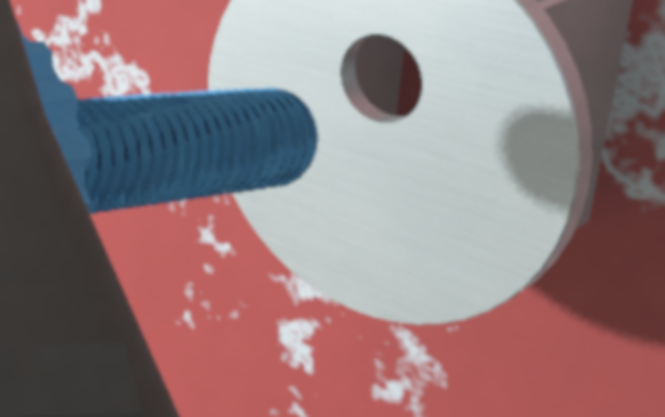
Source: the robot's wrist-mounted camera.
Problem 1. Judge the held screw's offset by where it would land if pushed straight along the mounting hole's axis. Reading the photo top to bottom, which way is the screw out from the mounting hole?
Toward the bottom
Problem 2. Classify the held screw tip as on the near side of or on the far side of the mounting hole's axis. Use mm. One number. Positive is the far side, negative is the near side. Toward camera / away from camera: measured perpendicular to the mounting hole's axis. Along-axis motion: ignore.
-5.3
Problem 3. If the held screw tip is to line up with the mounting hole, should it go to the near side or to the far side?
far side
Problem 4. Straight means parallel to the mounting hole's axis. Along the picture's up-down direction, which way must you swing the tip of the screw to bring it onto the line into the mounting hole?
Upward
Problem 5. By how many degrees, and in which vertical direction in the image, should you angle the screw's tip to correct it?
10° up
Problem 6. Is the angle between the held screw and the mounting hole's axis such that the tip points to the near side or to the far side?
far side
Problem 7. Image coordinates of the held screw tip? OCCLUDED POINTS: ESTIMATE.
[276, 136]
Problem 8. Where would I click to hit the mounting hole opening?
[380, 78]
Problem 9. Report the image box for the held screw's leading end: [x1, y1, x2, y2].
[238, 91, 316, 182]
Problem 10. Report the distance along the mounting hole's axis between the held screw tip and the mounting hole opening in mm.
44.3 mm
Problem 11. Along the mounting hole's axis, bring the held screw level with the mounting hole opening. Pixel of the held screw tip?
[403, 80]
